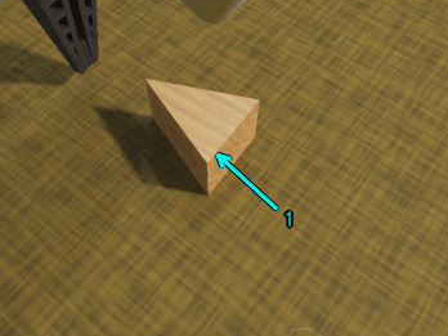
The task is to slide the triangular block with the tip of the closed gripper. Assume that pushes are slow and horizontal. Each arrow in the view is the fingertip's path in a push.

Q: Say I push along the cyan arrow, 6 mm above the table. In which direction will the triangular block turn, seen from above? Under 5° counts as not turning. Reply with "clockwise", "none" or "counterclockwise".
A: none
